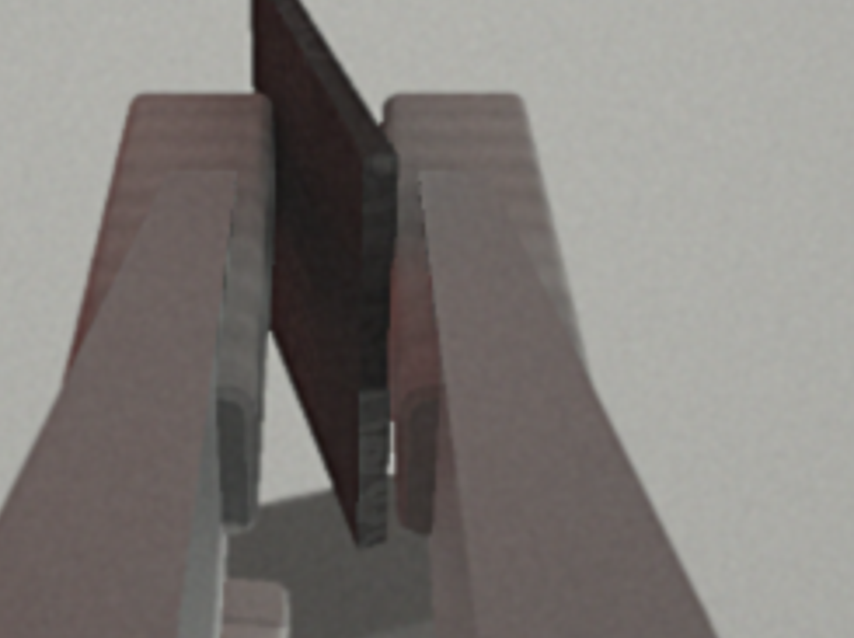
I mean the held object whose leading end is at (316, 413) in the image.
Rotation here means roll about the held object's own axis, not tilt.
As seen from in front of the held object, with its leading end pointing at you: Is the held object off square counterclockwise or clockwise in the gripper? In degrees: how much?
Clockwise, 18.5 deg
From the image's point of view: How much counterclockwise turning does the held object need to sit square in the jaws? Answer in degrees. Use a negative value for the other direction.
-18.5
